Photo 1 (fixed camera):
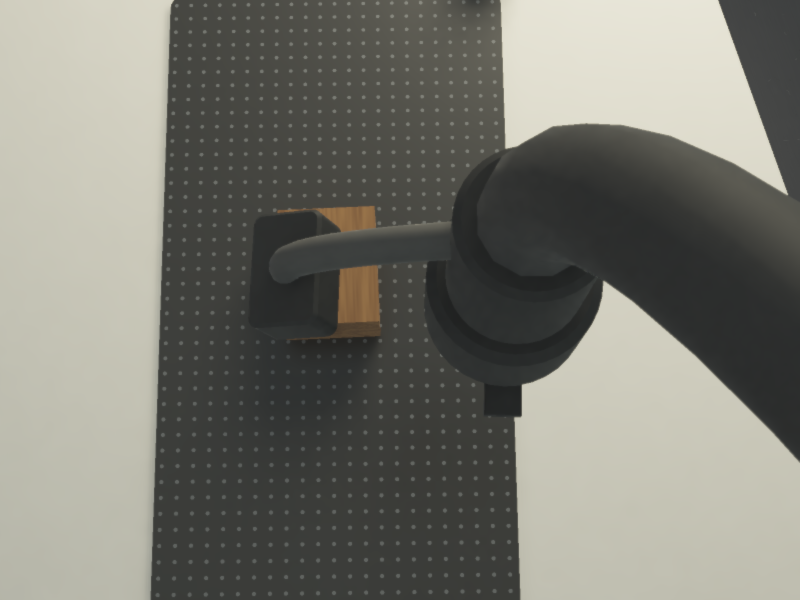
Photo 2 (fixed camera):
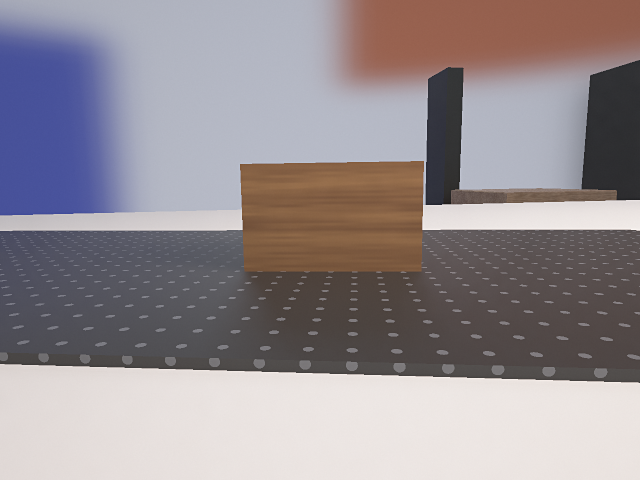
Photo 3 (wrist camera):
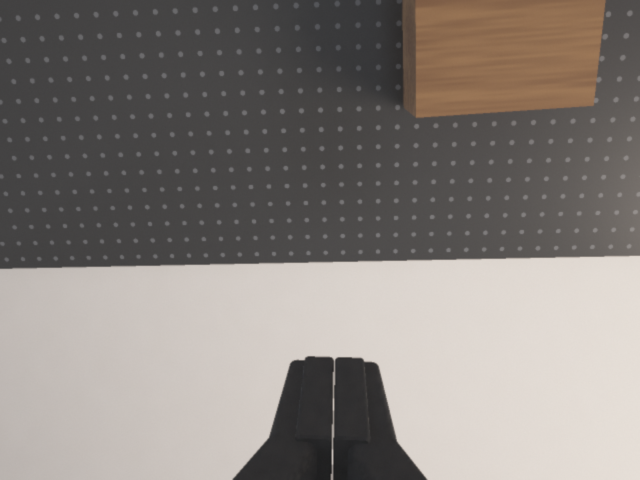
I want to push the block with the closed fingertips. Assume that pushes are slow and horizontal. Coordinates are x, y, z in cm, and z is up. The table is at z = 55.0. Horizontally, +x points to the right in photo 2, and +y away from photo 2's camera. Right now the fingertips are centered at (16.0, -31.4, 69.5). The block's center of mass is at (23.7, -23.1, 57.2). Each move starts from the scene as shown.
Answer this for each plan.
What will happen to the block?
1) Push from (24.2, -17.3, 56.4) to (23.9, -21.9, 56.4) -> It slides along with almost no turn.
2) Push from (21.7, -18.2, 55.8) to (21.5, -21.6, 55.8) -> It slides, and turns counterclockwise by about 15° (seen from above).
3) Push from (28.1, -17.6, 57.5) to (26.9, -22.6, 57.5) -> It slides, and turns clockwise by about 30° (seen from above).
